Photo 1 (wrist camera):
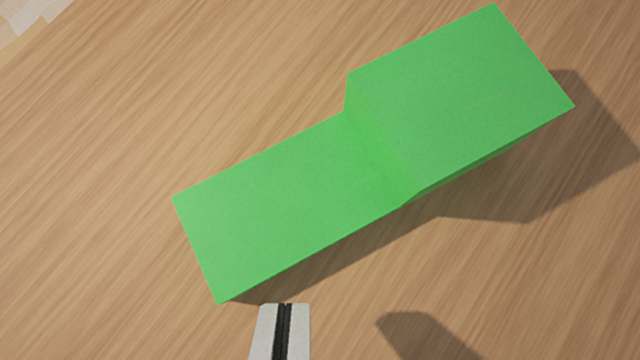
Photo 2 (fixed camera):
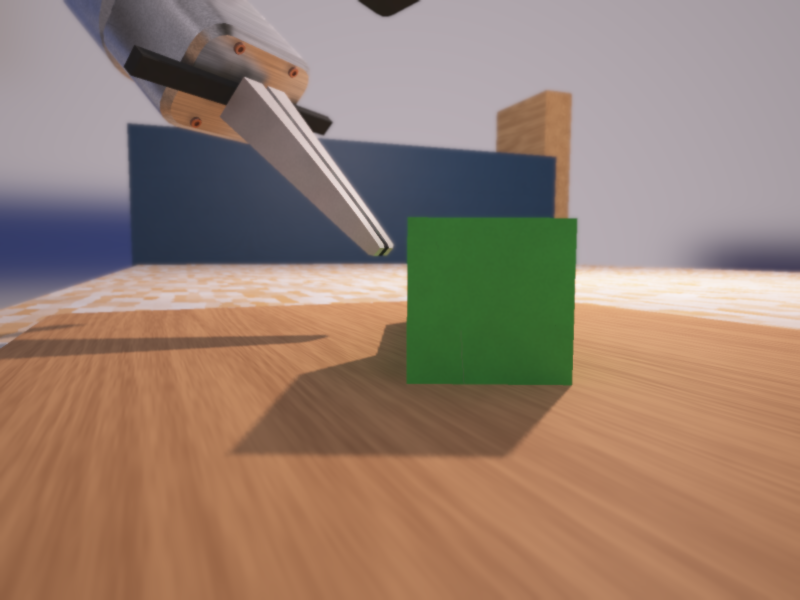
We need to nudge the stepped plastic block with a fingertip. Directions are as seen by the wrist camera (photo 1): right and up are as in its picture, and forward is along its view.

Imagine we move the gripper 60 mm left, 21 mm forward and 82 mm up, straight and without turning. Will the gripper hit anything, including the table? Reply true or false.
false
